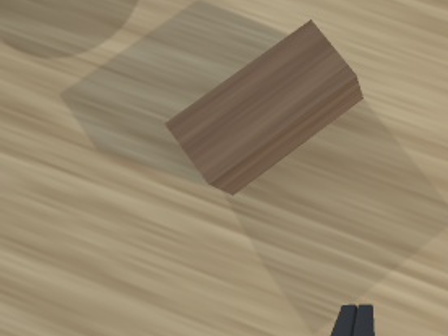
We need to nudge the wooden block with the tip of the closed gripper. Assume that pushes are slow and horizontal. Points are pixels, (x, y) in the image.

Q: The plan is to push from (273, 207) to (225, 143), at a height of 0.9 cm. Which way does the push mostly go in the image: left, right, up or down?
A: up

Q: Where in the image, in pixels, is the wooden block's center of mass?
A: (270, 110)

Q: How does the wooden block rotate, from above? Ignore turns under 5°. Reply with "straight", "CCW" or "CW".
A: CW
